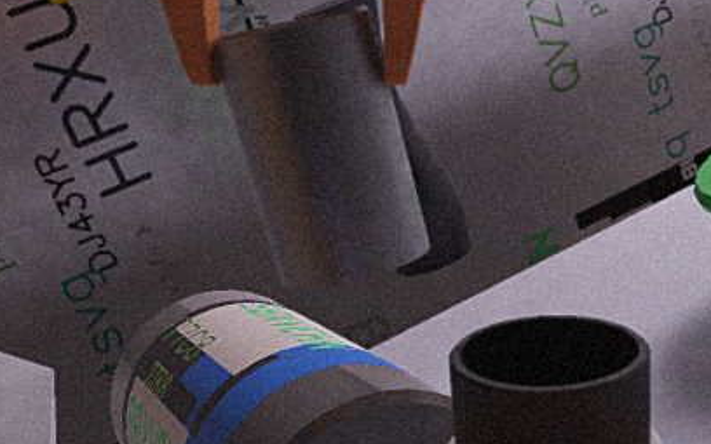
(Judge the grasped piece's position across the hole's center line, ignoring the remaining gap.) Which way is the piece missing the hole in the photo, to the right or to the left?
It's missing it to the left.

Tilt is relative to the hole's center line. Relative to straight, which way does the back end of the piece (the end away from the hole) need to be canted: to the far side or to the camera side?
Camera side

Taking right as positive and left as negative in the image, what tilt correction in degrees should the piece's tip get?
-9°
